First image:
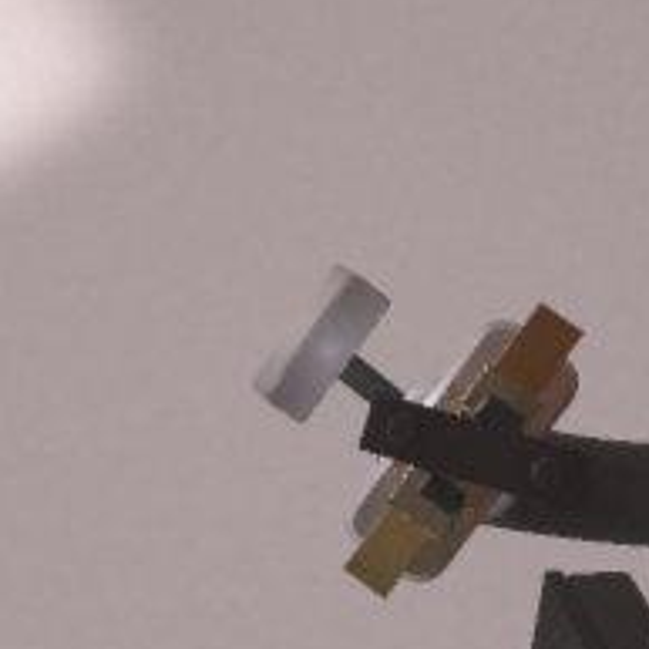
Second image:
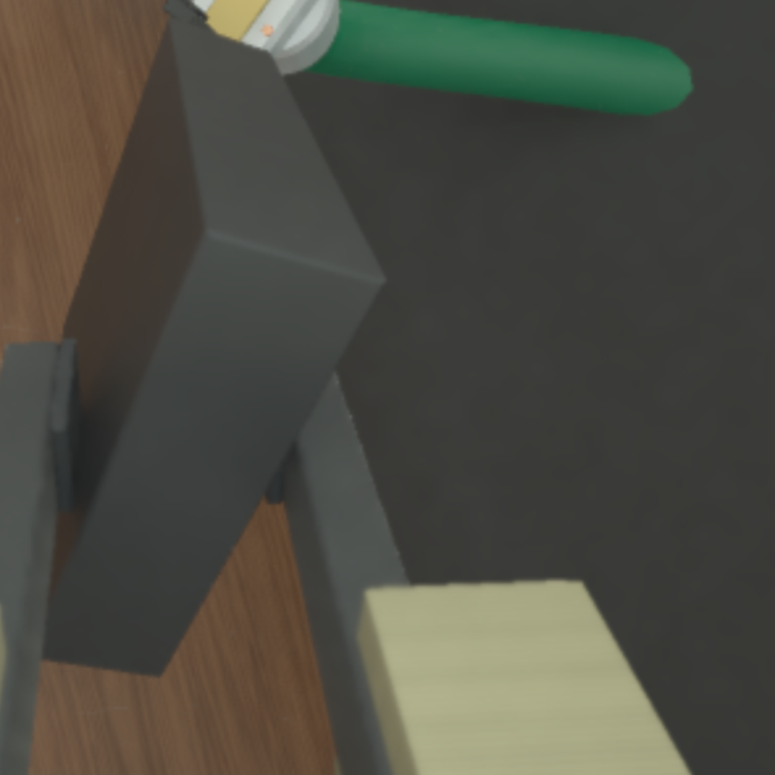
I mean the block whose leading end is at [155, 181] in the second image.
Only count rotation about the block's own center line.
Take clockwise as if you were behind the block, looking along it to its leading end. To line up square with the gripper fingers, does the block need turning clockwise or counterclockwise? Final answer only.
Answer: counterclockwise

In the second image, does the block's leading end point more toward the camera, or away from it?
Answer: away
